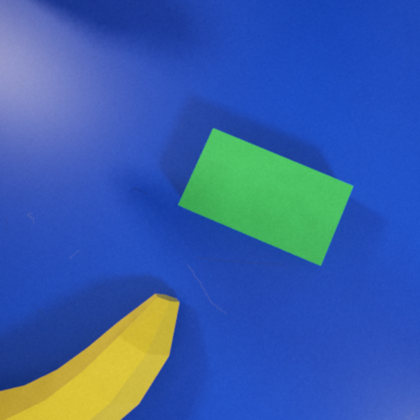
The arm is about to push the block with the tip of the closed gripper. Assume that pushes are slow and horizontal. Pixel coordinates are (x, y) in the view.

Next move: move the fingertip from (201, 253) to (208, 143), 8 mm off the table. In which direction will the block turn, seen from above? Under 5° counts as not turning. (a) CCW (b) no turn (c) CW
c
